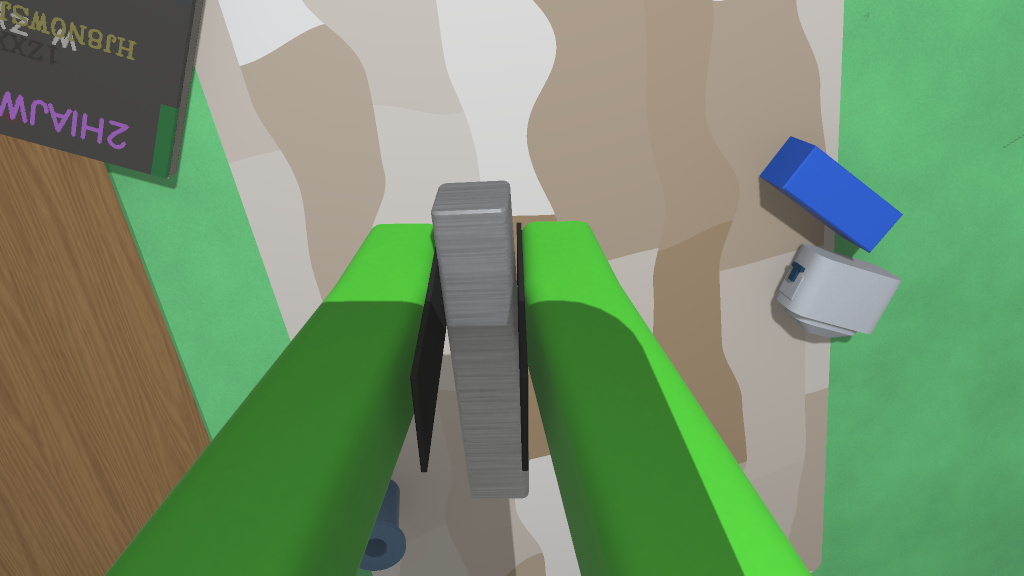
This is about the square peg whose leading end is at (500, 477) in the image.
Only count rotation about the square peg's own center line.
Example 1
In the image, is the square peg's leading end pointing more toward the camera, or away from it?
away
